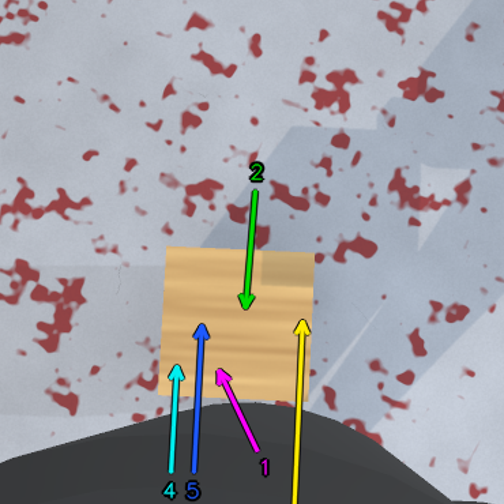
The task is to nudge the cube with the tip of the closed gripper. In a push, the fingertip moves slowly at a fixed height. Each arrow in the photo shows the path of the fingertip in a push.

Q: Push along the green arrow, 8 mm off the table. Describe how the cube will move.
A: It slides along with almost no turn.
